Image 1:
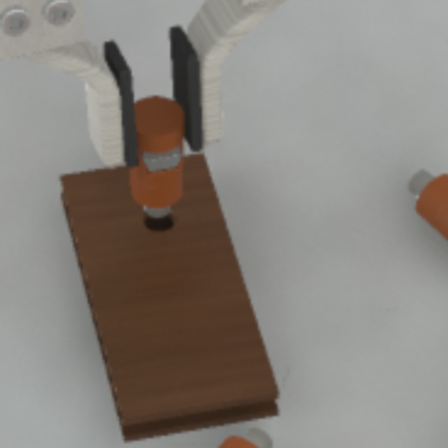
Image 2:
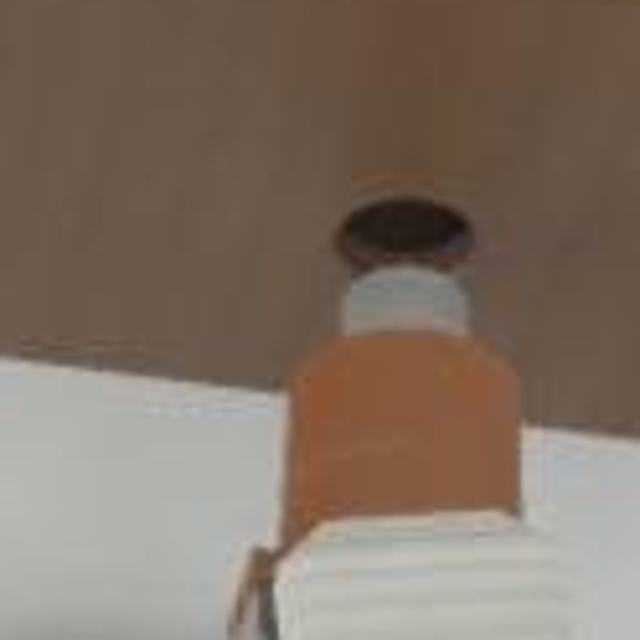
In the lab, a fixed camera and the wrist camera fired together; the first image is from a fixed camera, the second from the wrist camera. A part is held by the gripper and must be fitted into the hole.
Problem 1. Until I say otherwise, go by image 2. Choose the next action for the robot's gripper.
It's lined up and straight, so push it straight in.
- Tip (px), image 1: (157, 207)
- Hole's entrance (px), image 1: (159, 219)
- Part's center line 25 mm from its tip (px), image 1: (155, 117)
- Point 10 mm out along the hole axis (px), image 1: (158, 184)
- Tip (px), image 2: (405, 302)
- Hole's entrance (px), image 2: (405, 246)
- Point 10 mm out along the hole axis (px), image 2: (401, 426)
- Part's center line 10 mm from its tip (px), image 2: (401, 487)
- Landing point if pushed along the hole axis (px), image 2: (406, 241)
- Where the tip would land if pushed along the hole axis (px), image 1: (157, 219)
